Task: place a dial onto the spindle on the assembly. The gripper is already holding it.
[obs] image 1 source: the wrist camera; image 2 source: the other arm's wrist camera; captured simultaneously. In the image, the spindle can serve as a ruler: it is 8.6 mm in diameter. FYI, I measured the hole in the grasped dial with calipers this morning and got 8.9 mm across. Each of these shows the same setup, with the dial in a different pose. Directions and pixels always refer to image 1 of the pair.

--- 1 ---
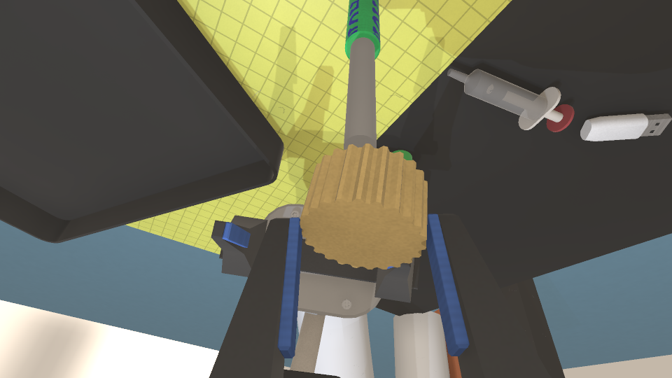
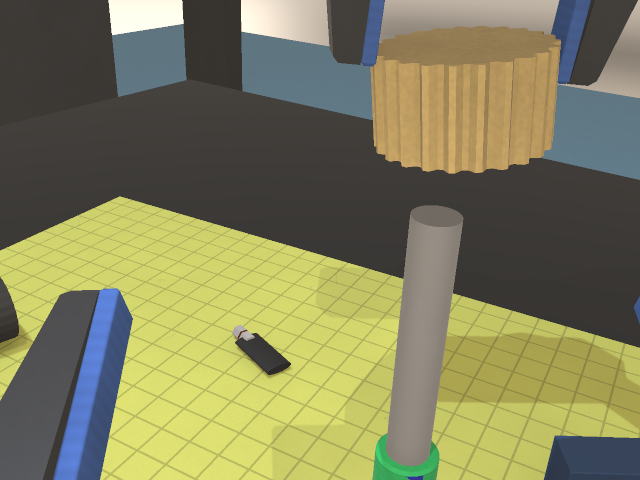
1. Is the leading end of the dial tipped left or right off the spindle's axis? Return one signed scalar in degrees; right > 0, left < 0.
7
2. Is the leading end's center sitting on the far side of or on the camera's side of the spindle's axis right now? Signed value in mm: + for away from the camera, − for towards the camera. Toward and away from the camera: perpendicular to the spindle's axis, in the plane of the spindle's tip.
0

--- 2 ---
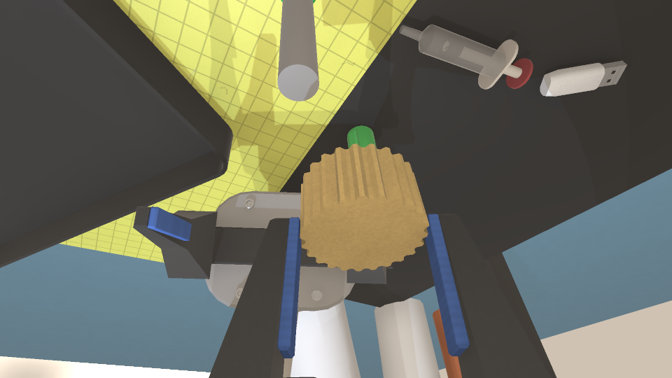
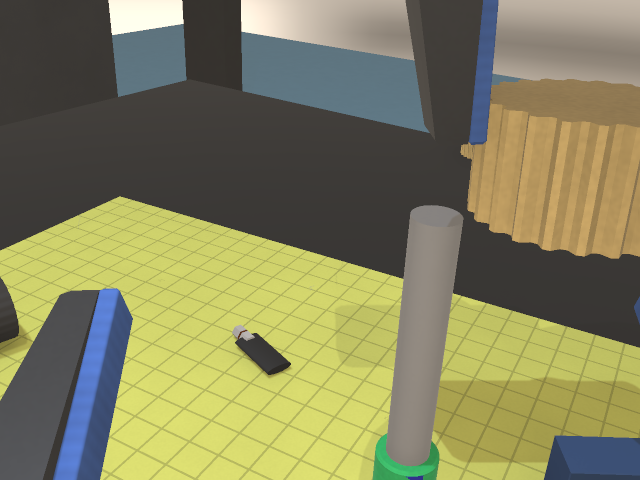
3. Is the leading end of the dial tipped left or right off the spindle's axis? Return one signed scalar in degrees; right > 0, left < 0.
1
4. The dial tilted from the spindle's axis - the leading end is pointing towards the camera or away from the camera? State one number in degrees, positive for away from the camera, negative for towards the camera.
3
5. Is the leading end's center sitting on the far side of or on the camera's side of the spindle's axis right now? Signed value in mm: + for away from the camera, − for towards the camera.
23

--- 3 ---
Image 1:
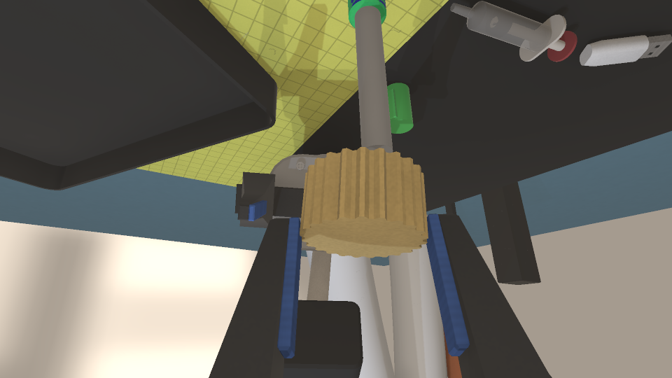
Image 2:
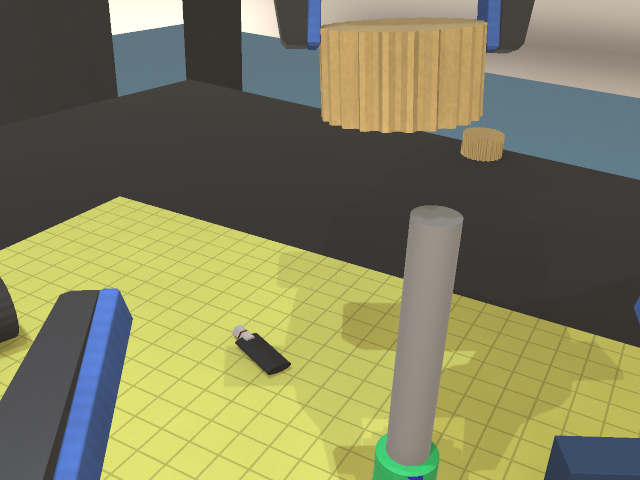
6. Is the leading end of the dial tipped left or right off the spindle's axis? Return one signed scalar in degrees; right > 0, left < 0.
3
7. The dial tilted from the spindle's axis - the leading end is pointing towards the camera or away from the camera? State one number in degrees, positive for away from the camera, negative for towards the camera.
5
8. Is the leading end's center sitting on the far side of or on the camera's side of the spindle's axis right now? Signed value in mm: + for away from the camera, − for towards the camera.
-12

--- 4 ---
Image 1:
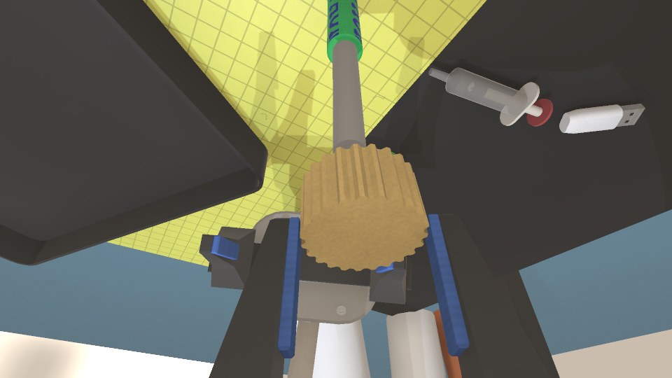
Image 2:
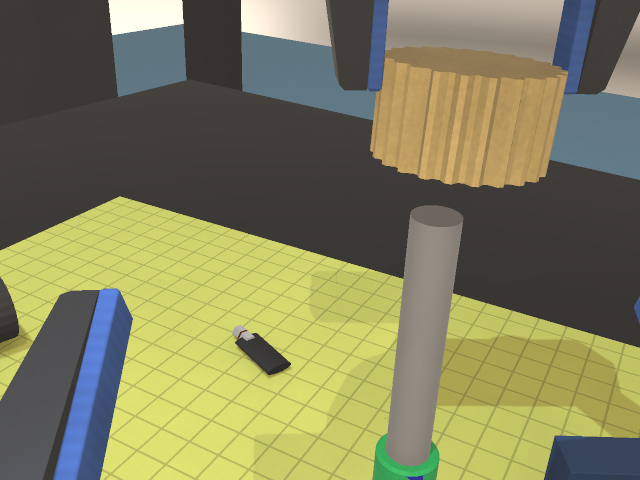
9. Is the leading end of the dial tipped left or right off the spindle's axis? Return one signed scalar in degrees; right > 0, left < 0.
-3
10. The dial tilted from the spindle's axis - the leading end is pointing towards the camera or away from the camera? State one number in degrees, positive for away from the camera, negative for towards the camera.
3
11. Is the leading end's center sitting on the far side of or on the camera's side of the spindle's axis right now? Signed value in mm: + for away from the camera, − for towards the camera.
2

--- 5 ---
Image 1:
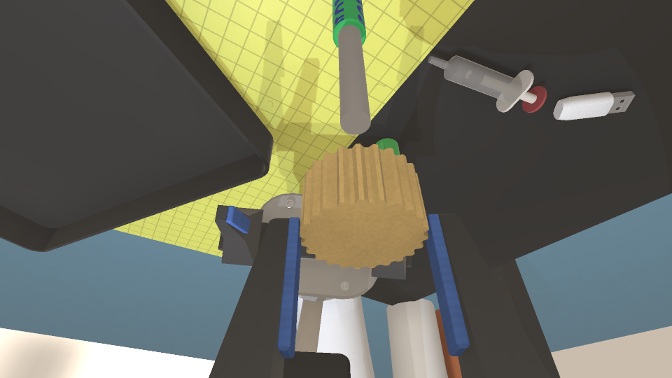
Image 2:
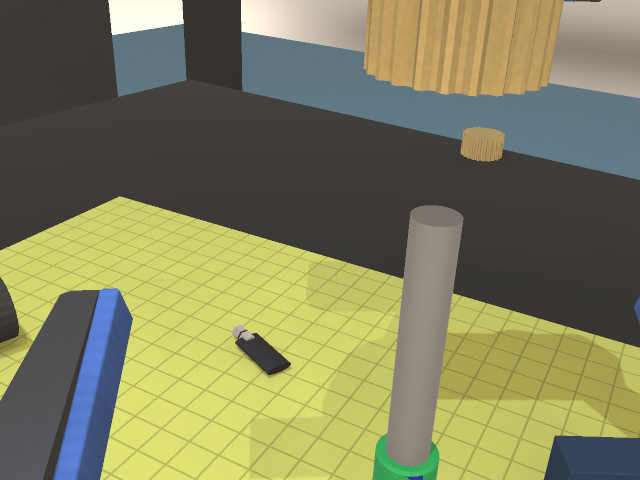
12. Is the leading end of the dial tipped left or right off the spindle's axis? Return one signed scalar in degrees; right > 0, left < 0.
0
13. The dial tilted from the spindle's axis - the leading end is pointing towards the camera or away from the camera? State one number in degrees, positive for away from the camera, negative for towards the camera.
0
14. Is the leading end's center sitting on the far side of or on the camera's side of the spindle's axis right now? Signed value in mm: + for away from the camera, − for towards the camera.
0
